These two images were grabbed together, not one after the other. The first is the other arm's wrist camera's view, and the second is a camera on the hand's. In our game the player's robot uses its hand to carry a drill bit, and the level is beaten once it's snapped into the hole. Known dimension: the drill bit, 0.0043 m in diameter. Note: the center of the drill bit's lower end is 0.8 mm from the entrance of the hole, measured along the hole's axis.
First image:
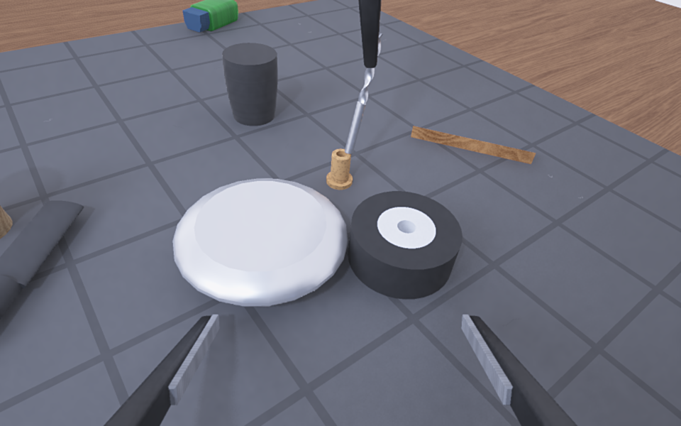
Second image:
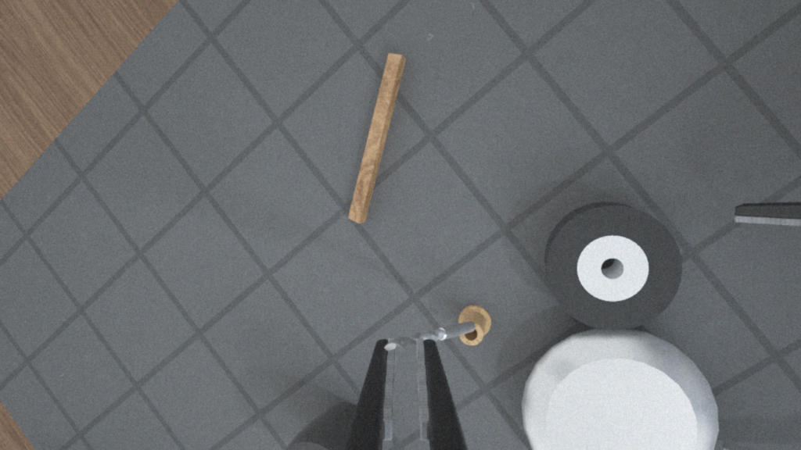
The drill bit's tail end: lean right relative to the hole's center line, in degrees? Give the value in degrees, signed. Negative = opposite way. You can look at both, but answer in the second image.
-21
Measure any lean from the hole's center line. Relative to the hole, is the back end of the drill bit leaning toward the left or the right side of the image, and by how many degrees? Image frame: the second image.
Toward the left side, 21 degrees
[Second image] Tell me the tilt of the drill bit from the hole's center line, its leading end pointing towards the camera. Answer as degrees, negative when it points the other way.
-4
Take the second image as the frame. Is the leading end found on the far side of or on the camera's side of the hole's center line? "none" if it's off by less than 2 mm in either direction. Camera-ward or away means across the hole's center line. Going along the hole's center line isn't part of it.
camera's side
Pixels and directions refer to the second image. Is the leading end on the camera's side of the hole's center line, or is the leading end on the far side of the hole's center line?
camera's side
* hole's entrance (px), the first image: (341, 153)
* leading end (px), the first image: (348, 153)
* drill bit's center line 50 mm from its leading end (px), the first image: (376, 48)
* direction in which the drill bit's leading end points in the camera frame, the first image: [-0.24, 0.89, 0.39]
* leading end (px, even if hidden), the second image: (470, 326)
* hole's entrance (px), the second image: (470, 334)
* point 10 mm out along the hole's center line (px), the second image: (468, 342)
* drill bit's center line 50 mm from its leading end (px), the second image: (401, 343)
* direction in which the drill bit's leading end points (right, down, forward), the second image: [0.53, 0.07, 0.85]
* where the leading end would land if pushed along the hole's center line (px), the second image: (470, 325)
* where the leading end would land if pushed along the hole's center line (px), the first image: (348, 154)
